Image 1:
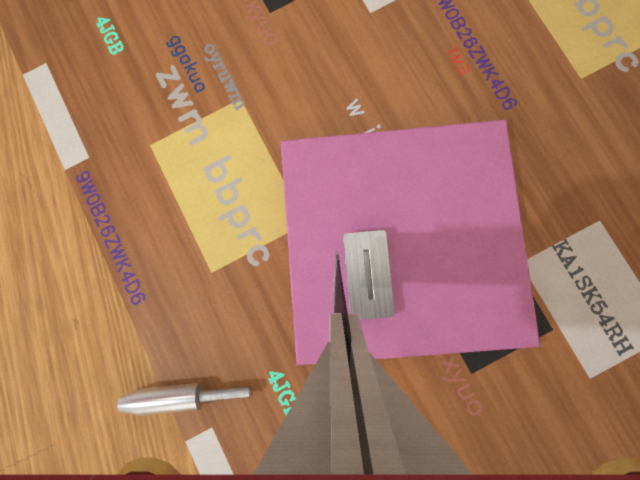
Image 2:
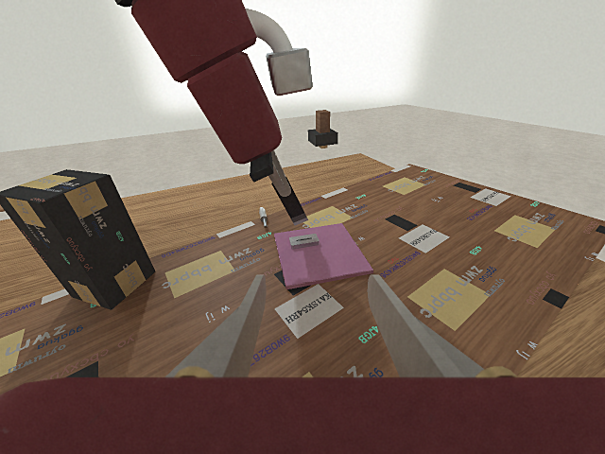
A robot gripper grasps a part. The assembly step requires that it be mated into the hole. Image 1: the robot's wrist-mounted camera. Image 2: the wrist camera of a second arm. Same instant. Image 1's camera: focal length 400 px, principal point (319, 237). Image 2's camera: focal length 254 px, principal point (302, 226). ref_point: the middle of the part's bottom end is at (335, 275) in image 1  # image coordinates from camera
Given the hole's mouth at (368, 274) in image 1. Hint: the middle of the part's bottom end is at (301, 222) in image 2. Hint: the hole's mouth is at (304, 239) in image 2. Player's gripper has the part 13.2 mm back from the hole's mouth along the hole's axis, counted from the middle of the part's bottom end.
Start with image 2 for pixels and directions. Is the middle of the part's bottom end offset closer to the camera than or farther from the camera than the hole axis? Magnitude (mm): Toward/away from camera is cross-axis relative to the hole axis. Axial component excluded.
10.9 mm farther

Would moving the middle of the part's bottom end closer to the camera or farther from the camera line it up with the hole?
Closer

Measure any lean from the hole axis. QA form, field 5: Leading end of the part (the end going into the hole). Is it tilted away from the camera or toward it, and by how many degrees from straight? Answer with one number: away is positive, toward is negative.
5°

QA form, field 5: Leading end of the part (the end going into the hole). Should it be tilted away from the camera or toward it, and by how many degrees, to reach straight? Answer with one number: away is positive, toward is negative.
-5°

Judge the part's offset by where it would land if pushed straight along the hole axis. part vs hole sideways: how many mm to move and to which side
2.0 mm, right

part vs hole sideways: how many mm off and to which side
2.0 mm, left

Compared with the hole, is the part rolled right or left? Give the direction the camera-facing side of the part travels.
Left

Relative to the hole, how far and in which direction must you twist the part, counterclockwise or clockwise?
Twist it 7° counterclockwise.

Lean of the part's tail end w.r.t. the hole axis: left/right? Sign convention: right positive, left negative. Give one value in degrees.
-21

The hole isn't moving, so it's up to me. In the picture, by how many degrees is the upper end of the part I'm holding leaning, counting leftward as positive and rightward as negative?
21°
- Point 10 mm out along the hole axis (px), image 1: (371, 273)
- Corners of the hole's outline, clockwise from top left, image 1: (363, 250), (368, 250), (373, 299), (368, 299)
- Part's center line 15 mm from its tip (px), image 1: (337, 294)
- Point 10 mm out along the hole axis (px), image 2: (303, 231)
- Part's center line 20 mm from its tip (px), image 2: (293, 208)
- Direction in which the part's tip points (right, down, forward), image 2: [0.38, 0.72, 0.58]
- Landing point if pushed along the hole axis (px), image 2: (301, 233)
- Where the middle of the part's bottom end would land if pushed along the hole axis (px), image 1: (335, 276)

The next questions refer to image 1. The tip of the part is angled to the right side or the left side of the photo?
It is angled to the left side.

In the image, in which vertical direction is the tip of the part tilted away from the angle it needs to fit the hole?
Up

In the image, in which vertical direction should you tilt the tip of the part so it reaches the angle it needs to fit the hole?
Down
